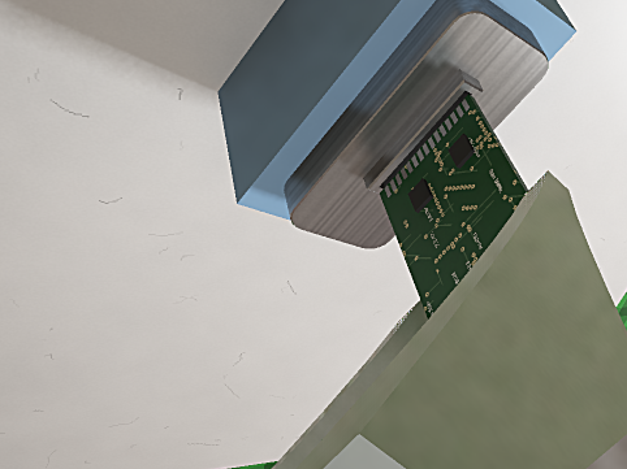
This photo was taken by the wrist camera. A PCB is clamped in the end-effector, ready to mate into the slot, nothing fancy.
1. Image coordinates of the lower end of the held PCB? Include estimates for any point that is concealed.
(425, 145)
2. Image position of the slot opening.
(424, 142)
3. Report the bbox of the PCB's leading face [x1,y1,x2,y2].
[379, 93, 473, 195]
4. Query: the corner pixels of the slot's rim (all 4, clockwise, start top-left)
(465, 90), (472, 94), (385, 189), (378, 187)
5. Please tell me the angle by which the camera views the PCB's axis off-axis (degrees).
38
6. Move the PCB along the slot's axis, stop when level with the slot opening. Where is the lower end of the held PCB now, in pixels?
(423, 141)
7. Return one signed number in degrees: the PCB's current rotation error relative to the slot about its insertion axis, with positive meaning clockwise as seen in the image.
4
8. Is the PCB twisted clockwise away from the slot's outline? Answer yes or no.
Yes
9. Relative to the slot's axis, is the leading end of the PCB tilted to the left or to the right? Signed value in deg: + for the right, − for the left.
-3
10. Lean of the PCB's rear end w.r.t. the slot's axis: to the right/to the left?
right
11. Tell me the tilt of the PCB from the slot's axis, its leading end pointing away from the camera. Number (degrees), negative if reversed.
5
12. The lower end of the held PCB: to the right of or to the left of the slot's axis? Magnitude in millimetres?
0.1 mm left
